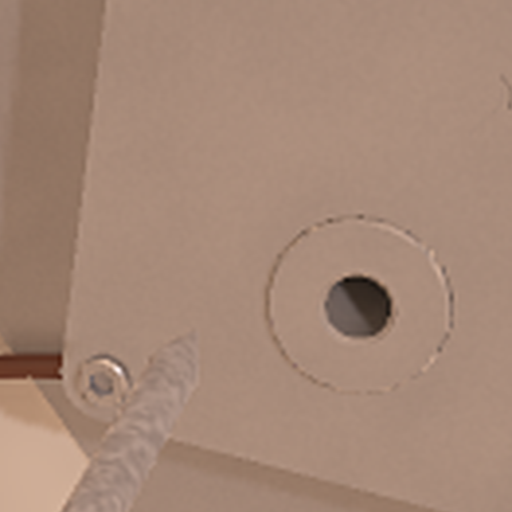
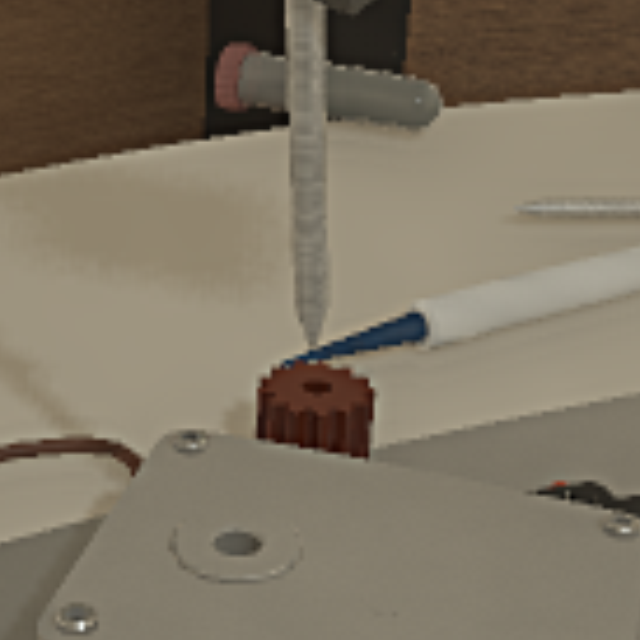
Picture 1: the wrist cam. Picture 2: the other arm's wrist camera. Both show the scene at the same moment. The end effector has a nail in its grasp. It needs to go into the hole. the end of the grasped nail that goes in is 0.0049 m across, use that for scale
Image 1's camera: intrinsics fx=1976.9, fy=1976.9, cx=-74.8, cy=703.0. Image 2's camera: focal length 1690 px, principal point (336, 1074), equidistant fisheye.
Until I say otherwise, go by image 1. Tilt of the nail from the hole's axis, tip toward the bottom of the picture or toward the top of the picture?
Up
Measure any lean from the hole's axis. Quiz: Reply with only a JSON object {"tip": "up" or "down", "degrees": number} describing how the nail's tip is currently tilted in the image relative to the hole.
{"tip": "up", "degrees": 4}
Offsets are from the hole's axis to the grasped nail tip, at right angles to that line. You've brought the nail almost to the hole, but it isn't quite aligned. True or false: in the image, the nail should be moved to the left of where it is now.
False
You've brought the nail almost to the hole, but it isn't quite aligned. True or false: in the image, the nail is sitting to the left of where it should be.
True
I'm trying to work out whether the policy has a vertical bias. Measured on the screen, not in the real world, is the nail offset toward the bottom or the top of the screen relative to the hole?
Top
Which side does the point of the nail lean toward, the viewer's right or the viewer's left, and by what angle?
The viewer's left, 2°
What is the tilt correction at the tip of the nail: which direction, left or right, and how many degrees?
Right, 2°
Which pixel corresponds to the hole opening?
(356, 309)
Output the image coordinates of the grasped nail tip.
(194, 332)
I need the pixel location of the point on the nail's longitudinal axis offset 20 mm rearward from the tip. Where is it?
(134, 441)
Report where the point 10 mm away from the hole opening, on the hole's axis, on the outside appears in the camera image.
(333, 347)
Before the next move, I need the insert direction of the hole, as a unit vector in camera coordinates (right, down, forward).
[0.40, -0.53, 0.75]
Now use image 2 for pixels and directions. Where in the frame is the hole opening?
(237, 540)
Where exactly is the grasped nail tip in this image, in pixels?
(312, 349)
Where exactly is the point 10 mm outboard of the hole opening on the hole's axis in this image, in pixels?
(239, 484)
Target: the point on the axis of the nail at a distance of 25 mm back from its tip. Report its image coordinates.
(309, 191)
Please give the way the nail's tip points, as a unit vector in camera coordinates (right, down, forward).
[0.01, 0.60, 0.80]
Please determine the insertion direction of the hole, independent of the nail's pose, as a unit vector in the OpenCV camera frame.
[-0.07, 0.62, 0.78]
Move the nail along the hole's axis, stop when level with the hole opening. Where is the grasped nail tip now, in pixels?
(300, 514)
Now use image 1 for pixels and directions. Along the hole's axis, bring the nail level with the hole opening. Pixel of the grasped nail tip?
(276, 225)
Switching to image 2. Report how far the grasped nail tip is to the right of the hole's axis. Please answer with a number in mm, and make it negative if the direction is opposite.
9
